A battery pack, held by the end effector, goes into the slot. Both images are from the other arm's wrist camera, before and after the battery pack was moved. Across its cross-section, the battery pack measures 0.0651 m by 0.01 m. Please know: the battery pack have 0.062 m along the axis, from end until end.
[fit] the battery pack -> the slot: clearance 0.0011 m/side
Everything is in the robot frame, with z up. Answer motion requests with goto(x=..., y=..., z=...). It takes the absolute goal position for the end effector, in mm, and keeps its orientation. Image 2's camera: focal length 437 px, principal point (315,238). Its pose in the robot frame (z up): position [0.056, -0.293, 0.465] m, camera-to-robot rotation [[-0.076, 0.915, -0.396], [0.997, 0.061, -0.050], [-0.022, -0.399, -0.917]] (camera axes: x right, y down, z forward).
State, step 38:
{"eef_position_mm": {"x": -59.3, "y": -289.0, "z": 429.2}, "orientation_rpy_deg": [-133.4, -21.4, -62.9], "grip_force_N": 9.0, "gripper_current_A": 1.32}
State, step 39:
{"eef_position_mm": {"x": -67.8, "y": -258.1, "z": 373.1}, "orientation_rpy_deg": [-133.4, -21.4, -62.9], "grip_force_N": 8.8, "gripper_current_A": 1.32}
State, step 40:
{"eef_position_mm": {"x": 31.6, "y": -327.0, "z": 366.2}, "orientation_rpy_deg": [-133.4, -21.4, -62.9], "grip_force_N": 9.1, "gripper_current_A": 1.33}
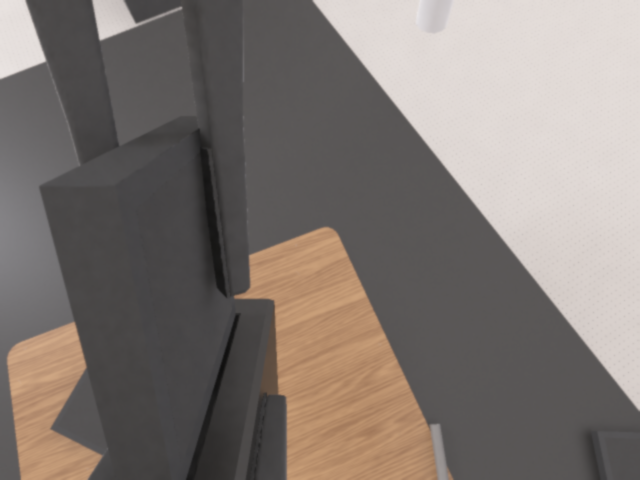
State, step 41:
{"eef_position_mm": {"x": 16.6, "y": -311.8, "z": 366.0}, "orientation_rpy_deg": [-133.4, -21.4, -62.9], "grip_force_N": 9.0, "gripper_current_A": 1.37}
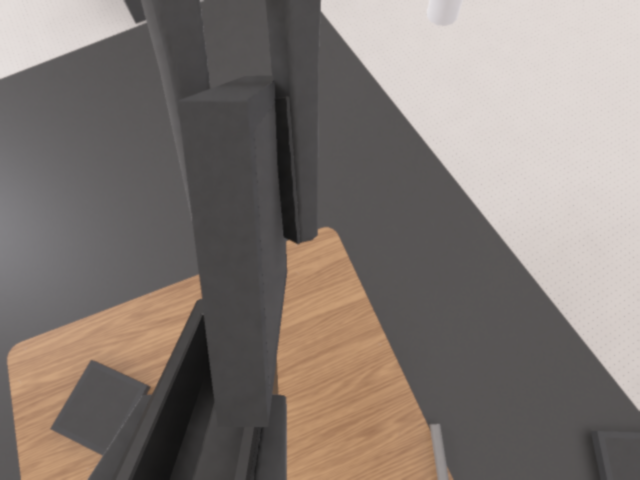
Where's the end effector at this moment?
{"x": 16.6, "y": -311.8, "z": 366.0}
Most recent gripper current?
1.37 A
